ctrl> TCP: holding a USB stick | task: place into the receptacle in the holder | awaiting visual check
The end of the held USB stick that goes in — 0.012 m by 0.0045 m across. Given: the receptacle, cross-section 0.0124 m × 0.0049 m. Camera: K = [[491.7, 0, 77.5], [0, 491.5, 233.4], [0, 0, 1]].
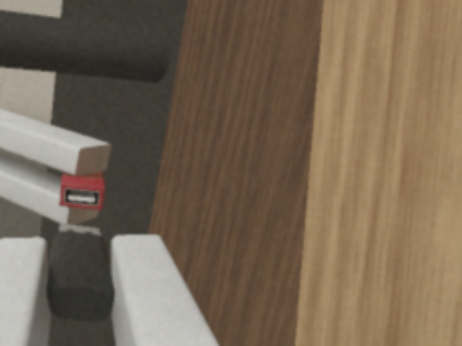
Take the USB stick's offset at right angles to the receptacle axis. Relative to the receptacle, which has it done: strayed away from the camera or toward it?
away
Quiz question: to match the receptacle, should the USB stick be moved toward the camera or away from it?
Toward it
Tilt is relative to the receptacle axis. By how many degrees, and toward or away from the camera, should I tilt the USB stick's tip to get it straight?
2 degrees, toward the camera.
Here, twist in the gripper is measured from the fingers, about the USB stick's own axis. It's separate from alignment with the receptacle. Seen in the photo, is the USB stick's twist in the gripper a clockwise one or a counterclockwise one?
It's a clockwise twist.
